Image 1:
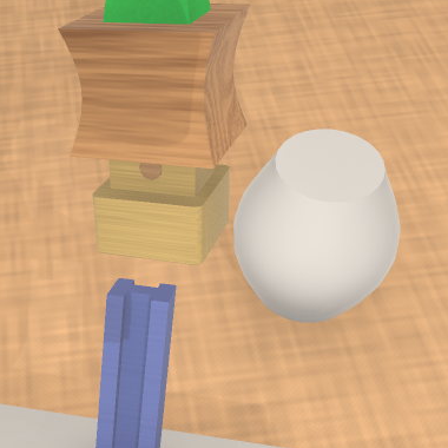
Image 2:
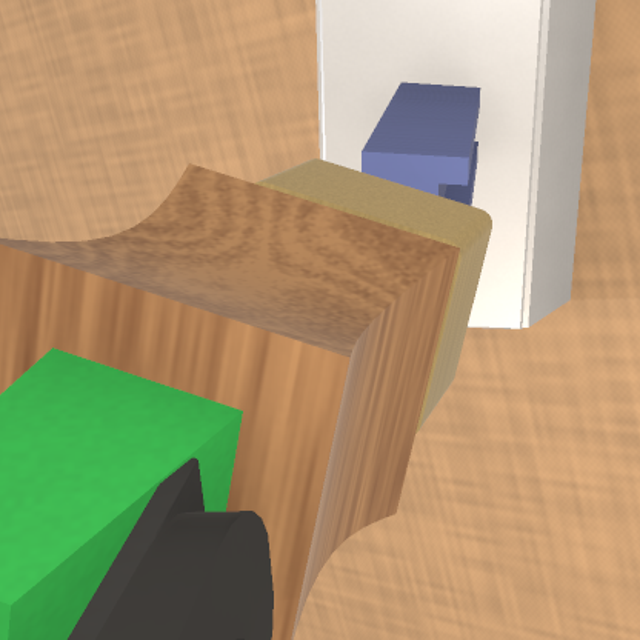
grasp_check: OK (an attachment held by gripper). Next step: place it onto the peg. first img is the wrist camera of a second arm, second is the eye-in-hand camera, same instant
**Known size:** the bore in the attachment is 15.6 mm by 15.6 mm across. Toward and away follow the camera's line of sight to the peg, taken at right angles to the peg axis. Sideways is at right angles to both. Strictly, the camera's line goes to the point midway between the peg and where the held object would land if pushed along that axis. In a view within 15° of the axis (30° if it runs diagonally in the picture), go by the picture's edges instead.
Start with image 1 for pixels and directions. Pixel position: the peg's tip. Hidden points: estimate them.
(142, 289)
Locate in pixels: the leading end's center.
(164, 235)
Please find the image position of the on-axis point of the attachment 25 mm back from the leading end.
(161, 135)
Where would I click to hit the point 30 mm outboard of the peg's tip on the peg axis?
(153, 170)
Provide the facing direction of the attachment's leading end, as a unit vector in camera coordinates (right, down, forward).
[0.05, 0.86, 0.50]
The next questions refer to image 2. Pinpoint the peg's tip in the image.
(414, 204)
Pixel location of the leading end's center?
(381, 274)
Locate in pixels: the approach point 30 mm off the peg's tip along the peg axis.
(387, 293)
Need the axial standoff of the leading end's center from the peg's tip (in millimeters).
15
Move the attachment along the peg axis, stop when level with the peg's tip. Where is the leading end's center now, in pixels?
(395, 232)
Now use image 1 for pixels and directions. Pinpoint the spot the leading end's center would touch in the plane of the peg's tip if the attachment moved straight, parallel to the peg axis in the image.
(159, 295)
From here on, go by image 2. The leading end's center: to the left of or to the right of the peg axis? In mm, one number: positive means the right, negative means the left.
-1
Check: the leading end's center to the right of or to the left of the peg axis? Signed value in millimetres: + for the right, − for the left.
-1
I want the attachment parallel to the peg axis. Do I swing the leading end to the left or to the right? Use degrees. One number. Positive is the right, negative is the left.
-14.4
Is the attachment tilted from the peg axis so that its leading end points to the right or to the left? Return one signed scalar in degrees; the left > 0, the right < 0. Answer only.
-14.4
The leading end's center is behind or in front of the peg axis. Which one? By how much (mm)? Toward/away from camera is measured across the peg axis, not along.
5 mm behind
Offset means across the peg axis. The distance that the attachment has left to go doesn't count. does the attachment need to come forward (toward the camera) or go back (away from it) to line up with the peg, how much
forward, 5 mm
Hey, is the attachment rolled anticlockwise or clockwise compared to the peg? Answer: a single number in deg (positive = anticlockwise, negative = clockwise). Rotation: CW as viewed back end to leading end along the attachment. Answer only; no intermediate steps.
-10.3
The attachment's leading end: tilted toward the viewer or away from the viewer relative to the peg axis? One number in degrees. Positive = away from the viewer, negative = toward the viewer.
1.0
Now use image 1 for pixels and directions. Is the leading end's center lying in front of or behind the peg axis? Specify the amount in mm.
3 mm in front
